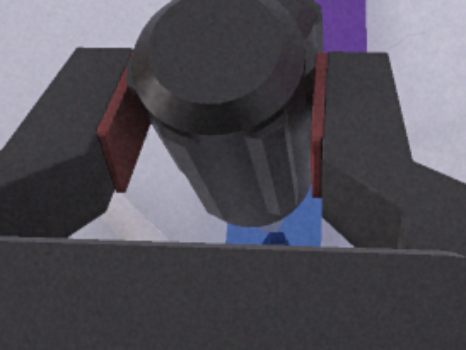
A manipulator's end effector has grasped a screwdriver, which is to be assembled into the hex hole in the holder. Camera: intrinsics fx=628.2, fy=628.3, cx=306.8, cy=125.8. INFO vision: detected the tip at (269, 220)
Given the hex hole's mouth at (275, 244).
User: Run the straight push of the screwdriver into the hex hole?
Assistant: Yes. It's lined up and straight, so slide it straight in.
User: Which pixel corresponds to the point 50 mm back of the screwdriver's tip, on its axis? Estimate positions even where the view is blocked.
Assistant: (243, 138)
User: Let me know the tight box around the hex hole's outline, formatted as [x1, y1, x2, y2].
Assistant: [262, 232, 289, 257]
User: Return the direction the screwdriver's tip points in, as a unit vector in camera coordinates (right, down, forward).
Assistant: [0.04, 0.42, 0.90]
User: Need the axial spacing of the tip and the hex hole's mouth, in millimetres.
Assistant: 23 mm
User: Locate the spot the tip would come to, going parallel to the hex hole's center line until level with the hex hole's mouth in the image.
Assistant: (277, 244)
